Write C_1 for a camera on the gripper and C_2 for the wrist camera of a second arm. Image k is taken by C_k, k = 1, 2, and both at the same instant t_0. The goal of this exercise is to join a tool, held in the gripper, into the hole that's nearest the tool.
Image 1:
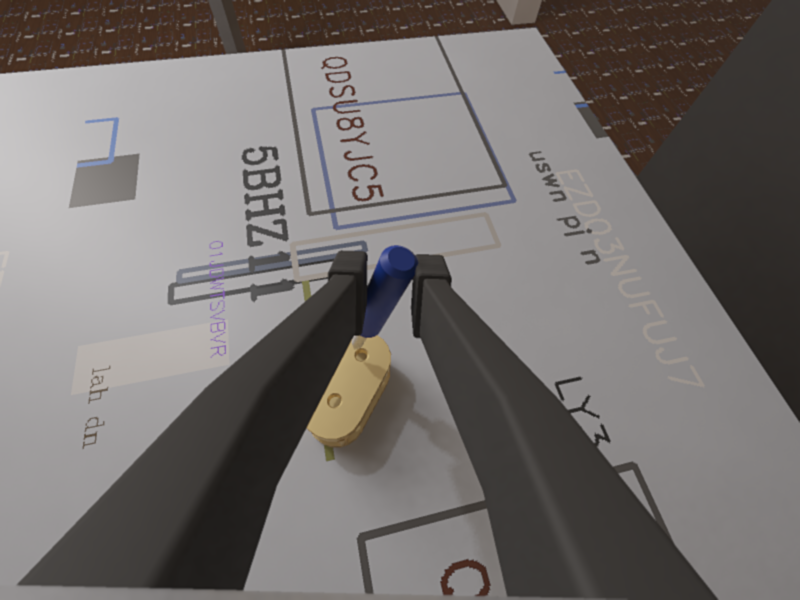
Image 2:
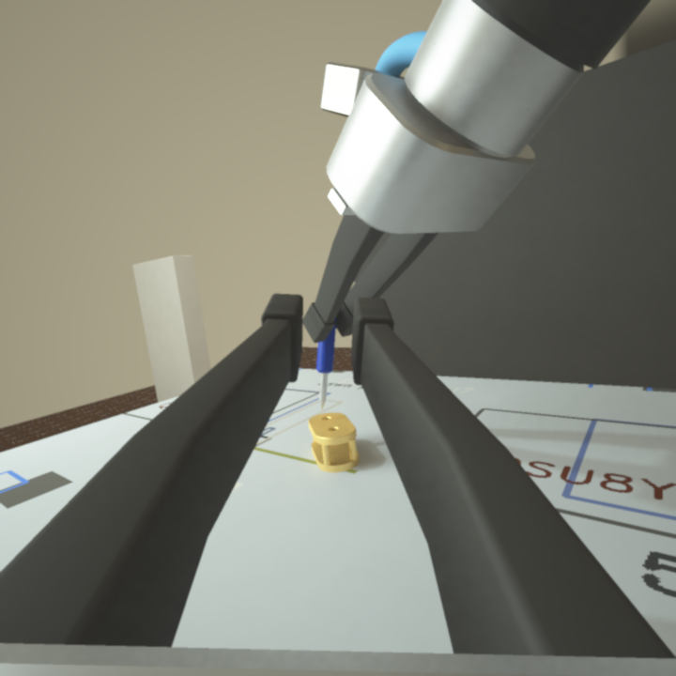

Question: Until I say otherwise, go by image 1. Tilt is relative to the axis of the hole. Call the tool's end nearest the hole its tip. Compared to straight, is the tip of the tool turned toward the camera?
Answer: No
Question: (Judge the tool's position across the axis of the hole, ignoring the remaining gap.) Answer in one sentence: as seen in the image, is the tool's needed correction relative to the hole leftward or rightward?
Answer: Its needed correction is rightward.
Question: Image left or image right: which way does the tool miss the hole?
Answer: Image left
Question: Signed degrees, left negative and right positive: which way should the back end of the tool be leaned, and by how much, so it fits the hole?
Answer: -13°
